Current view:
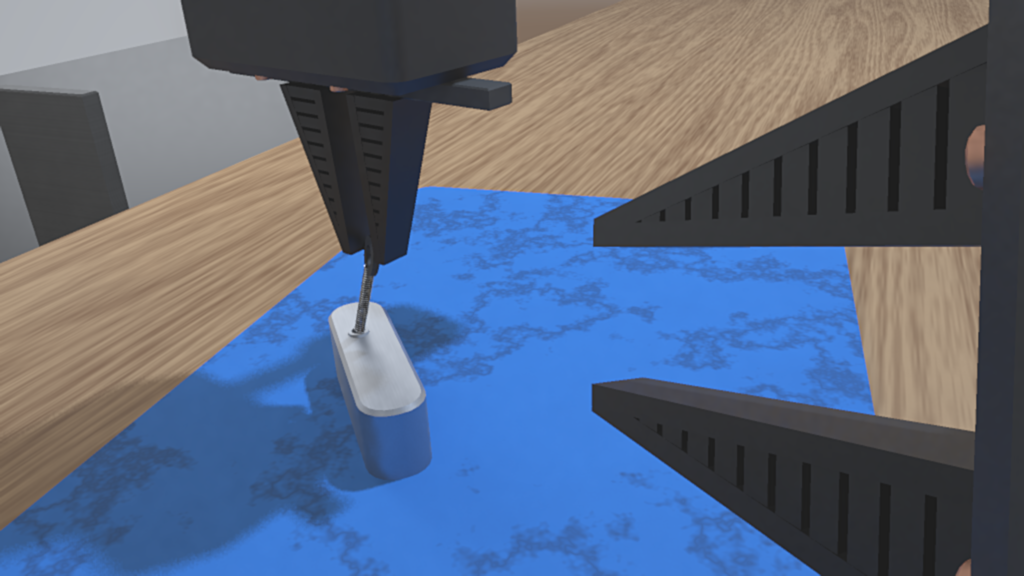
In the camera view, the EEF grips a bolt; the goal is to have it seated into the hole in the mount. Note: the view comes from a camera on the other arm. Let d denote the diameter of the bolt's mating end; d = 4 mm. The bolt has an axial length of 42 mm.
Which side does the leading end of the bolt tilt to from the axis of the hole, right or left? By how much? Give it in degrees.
left, 12°
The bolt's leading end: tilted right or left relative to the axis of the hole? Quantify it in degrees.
left, 12°
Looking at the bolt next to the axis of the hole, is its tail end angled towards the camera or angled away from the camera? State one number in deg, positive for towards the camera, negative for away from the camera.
+16
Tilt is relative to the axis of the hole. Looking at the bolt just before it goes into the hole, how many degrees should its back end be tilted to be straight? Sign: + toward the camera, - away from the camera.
-16°
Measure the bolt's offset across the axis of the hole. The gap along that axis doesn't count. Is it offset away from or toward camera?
Toward
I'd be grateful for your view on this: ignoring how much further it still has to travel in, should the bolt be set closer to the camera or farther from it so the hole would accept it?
farther
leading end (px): (359, 329)
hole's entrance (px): (358, 330)
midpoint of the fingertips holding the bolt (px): (374, 253)
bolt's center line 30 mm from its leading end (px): (370, 266)
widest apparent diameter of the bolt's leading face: 11 px
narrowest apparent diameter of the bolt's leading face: 7 px
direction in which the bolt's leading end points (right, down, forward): [-0.24, 0.76, 0.61]
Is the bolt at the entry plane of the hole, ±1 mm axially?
yes
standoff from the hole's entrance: 0.8 mm
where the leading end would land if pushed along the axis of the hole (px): (359, 331)
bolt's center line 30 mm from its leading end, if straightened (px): (349, 254)
